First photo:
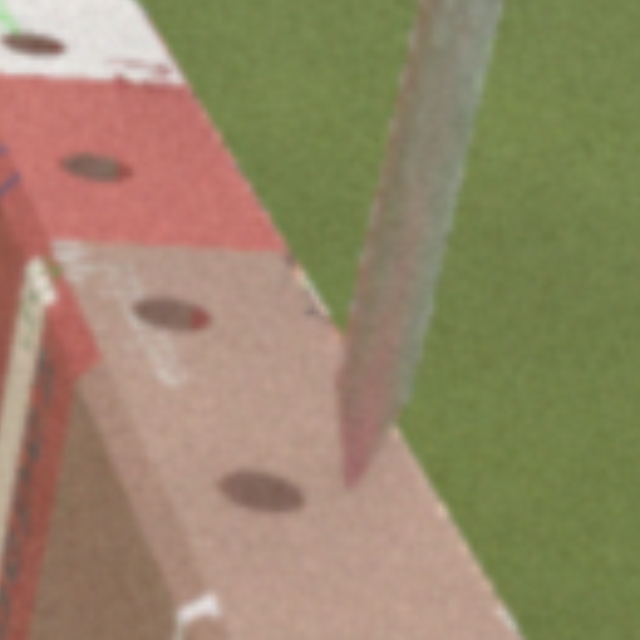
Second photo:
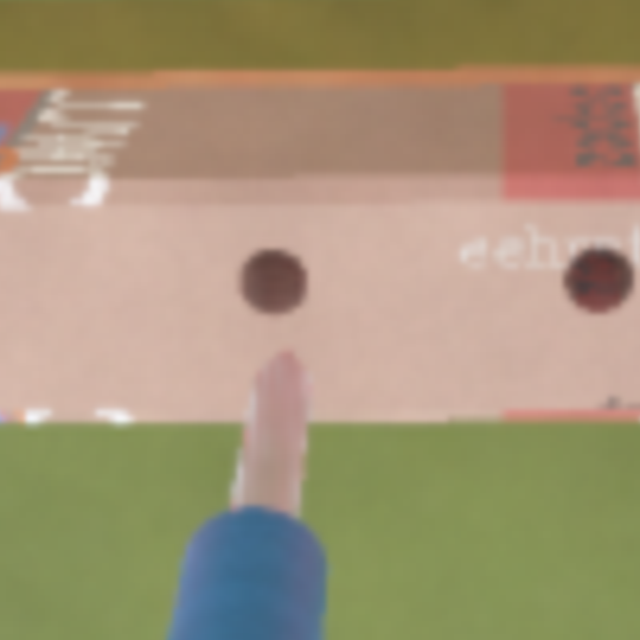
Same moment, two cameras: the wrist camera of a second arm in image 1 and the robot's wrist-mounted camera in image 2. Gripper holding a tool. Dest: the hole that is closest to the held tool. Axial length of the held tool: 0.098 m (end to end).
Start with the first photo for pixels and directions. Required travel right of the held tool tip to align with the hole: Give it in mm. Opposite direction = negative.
-5.6
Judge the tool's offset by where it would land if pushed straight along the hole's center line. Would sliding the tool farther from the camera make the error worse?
Yes
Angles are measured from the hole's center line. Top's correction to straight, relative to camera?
2° toward the camera.
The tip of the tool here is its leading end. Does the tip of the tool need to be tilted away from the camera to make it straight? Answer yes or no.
yes
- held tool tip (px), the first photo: [350, 487]
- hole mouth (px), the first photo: [261, 491]
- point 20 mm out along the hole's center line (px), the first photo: [323, 213]
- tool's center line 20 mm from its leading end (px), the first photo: [413, 206]
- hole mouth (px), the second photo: [273, 282]
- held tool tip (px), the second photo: [287, 352]
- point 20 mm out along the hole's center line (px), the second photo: [246, 377]
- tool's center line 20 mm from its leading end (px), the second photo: [272, 454]
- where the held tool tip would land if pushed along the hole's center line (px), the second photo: [287, 351]
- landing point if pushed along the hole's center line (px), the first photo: [349, 489]
